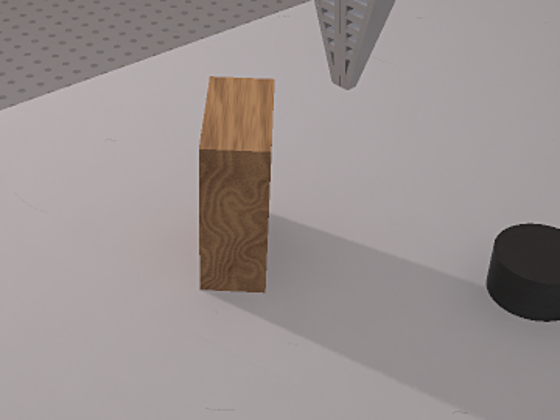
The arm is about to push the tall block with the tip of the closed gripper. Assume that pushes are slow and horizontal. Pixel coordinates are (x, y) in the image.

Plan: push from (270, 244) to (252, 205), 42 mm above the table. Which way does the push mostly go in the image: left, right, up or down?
up

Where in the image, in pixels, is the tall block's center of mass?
(237, 183)

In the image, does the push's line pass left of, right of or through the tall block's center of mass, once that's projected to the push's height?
Through it

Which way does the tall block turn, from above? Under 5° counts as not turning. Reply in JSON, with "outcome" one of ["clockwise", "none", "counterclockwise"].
{"outcome": "none"}
